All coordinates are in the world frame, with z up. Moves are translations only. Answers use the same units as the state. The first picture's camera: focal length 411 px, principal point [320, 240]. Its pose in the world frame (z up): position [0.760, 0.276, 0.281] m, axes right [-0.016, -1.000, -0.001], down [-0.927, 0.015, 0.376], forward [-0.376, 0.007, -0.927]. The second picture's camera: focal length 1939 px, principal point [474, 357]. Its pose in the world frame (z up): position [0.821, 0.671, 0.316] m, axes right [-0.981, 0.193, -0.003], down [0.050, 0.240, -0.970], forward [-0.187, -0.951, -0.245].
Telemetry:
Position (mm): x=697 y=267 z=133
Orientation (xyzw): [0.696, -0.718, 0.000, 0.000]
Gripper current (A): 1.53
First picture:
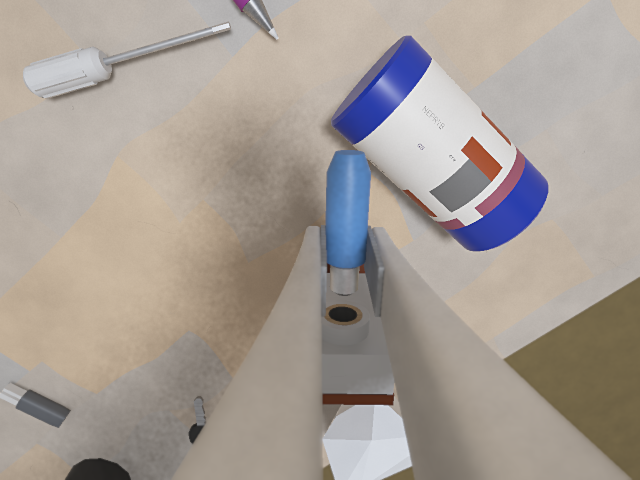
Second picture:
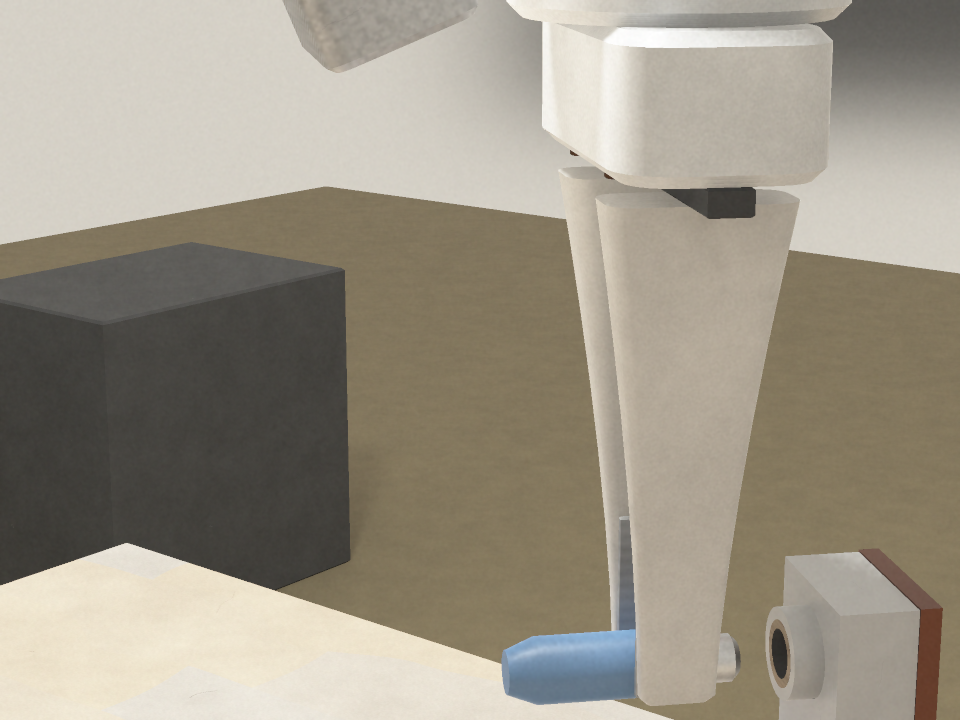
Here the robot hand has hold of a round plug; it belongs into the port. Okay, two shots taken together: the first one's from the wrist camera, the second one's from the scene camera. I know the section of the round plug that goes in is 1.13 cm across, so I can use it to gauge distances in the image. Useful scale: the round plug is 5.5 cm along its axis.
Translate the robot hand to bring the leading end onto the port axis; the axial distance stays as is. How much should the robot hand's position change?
x=0 y=0 z=0
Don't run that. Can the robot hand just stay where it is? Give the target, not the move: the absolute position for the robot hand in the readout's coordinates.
x=697 y=267 z=133
